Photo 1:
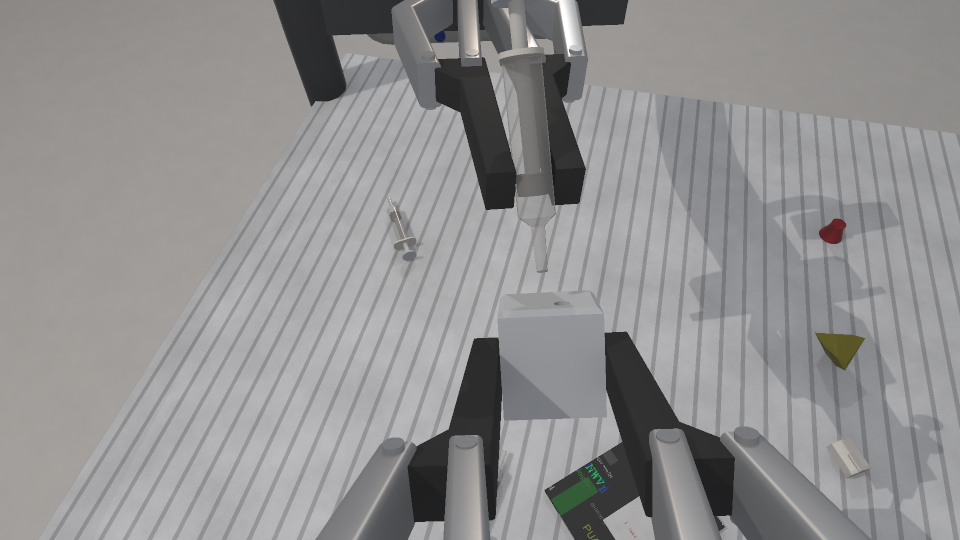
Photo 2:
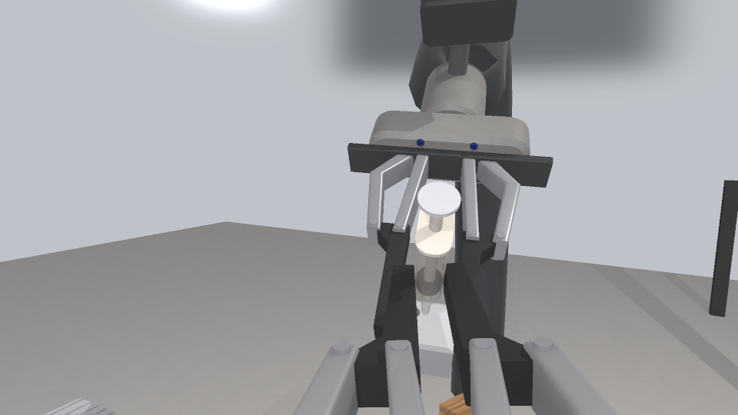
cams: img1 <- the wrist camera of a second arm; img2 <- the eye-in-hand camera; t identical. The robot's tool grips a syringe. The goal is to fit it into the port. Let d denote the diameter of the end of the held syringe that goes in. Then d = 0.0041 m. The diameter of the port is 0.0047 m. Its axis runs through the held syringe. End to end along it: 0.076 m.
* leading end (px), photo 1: (542, 271)
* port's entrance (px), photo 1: (561, 303)
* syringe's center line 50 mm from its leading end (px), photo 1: (524, 95)
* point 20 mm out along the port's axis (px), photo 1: (559, 235)
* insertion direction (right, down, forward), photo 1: [0.07, 0.98, 0.20]
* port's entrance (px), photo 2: (414, 312)
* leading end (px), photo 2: (425, 311)
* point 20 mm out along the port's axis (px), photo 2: (414, 290)
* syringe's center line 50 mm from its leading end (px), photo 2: (433, 245)
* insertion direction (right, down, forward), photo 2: [0.09, 0.63, 0.77]
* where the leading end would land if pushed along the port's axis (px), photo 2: (425, 320)
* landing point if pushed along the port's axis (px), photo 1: (543, 301)
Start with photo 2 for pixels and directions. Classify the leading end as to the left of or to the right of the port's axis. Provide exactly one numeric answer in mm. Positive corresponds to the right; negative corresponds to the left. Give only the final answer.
+4.6
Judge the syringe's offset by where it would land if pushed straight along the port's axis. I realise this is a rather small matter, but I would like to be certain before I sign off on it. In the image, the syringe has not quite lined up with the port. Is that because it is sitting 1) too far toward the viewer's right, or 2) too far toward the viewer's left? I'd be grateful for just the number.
1
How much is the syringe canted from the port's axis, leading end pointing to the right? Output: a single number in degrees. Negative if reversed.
-3
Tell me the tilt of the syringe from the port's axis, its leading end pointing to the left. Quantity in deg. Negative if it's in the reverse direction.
+3
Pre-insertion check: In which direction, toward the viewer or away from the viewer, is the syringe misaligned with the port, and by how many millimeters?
Toward the viewer, 3.9 mm
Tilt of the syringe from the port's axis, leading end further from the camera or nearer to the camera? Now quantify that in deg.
0 deg
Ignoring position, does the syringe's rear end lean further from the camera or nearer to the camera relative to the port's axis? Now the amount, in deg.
0 deg
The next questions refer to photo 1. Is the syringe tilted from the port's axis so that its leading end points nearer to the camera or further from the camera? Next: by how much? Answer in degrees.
further, 1 deg
